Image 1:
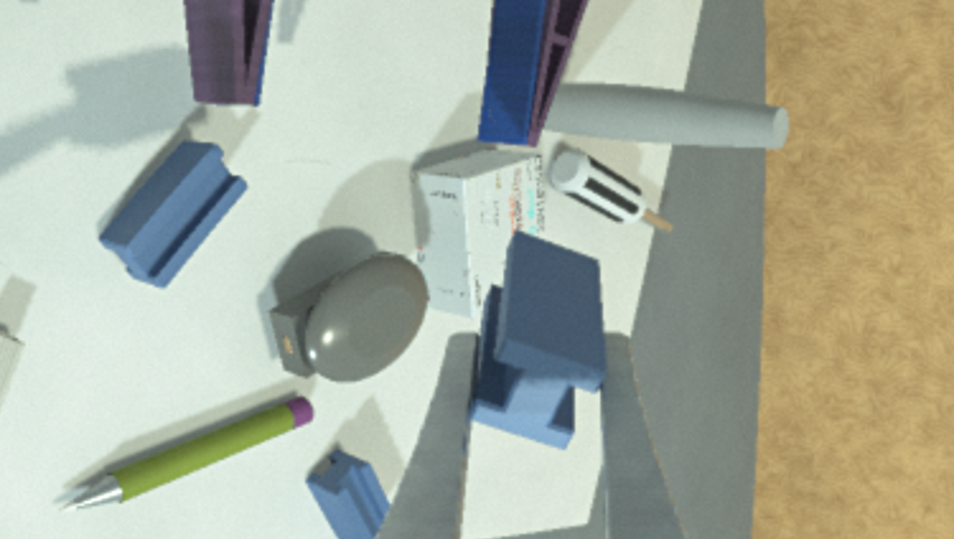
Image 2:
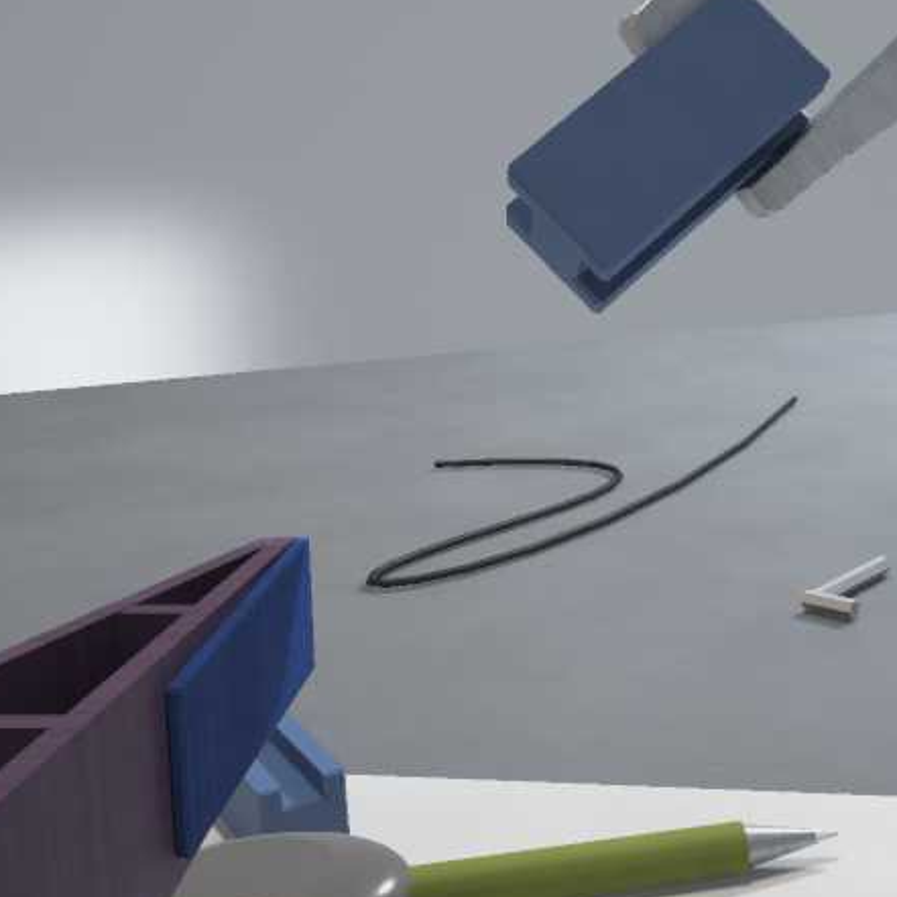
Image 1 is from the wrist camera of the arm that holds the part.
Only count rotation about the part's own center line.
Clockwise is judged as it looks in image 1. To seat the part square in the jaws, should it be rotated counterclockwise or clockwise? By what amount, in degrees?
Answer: counterclockwise, 23°
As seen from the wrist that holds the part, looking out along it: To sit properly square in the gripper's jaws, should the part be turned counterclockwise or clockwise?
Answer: counterclockwise
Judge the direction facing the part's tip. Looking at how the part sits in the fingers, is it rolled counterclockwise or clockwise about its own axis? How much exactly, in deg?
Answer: counterclockwise, 23°
